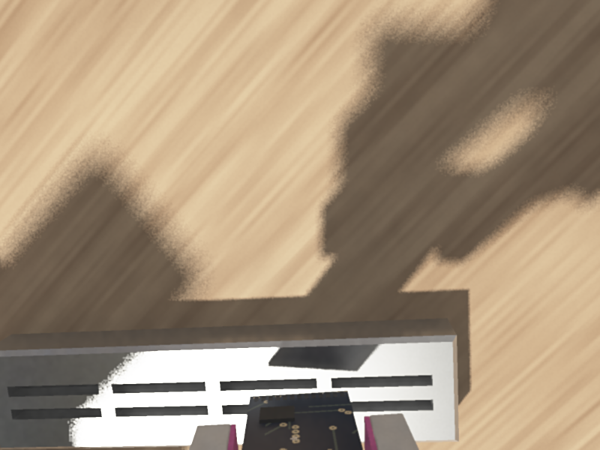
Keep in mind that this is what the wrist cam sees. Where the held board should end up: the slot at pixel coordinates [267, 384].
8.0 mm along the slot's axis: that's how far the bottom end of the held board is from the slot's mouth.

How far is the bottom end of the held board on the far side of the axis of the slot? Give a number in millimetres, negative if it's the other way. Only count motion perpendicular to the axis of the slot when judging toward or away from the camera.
-3.2

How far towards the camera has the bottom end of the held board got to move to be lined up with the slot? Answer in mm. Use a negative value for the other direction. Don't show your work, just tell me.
-3.2

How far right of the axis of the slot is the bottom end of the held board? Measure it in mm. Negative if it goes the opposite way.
9.5

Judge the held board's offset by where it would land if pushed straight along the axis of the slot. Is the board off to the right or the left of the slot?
It's off to the right.

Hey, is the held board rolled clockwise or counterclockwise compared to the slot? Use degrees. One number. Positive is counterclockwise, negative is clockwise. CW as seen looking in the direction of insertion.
-1

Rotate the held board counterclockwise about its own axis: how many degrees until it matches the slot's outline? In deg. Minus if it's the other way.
1

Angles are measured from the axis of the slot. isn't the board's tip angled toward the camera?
no

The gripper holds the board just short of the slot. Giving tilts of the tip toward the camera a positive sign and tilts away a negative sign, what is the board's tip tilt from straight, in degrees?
-4°

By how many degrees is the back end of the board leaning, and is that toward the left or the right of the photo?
5°, toward the right.

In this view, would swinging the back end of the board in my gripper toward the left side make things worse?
No

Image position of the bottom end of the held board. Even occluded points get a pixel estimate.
[298, 395]

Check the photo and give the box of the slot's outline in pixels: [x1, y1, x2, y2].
[218, 378, 317, 391]

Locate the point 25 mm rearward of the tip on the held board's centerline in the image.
[301, 440]

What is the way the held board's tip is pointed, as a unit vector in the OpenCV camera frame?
[-0.02, -0.12, 0.99]

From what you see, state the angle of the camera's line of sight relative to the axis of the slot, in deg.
27°

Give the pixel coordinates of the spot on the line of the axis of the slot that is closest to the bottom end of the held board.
[264, 397]

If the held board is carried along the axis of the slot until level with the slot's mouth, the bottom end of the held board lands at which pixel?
[301, 383]
